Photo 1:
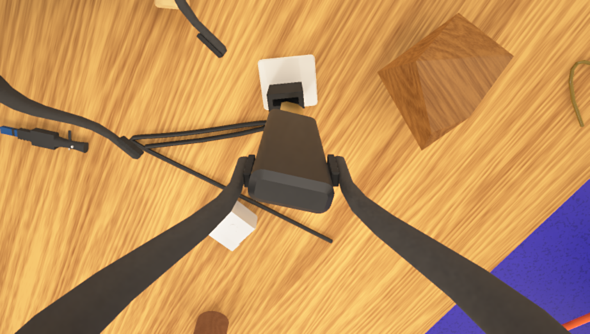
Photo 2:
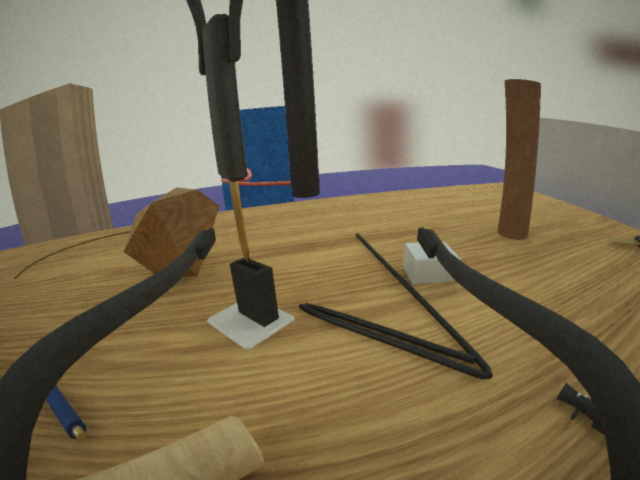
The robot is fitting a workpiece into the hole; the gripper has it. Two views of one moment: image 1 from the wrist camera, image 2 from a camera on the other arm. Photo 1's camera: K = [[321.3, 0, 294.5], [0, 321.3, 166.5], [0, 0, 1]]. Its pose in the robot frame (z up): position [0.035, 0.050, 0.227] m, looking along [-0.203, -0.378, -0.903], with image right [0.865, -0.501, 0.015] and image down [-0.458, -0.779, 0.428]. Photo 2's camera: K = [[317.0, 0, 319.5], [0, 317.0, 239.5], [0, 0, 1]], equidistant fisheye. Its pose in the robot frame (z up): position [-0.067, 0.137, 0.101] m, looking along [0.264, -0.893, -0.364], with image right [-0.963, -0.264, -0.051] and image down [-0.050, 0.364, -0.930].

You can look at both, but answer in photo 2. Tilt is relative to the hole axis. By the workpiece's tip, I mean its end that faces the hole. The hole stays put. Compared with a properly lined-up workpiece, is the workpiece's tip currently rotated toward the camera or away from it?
The tip is rotated 2° away from the camera.

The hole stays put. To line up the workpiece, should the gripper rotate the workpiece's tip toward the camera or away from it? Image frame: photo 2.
Rotate the tip 2° toward the camera.

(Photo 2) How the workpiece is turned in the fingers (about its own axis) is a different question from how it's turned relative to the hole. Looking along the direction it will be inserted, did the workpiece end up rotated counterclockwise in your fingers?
No

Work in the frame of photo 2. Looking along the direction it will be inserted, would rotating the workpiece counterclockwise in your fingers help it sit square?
Yes

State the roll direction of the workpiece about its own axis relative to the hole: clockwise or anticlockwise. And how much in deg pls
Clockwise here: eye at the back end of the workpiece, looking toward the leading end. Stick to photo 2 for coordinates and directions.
clockwise, 19°

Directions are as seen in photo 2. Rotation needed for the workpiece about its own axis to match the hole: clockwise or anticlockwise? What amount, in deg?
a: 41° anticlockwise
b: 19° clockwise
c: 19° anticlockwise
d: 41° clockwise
c

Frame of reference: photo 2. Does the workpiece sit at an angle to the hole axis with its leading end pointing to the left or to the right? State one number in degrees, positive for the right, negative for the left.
2

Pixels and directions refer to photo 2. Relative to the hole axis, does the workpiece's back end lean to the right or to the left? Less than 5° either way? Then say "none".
none

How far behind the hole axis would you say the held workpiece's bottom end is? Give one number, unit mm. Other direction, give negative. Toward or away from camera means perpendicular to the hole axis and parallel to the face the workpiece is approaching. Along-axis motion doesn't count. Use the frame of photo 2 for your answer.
4

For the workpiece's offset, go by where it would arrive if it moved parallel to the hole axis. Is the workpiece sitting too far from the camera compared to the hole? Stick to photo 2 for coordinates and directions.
Yes

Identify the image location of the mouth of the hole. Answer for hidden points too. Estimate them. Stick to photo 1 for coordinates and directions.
(285, 101)

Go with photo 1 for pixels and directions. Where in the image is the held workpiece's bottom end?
(291, 103)

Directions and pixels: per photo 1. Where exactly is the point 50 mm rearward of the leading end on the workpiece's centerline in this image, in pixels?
(291, 125)

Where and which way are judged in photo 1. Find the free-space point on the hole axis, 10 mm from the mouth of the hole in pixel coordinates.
(285, 106)

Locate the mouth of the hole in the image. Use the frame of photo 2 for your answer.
(250, 265)

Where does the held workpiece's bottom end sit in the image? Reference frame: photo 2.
(246, 260)

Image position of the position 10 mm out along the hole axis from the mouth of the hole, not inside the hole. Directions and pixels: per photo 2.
(247, 246)

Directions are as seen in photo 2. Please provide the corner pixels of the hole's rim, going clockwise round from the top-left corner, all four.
(237, 262), (243, 259), (263, 267), (256, 270)

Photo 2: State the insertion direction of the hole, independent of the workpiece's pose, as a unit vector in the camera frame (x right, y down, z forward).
[0.05, 0.93, 0.36]

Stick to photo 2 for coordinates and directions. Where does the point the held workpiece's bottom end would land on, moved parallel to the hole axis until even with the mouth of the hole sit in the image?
(247, 262)

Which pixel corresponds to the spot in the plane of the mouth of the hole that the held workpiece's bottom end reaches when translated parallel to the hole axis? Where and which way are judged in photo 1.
(291, 102)

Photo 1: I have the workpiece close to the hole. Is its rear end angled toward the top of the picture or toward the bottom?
Top

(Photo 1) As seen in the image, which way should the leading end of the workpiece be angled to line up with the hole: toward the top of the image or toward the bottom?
top
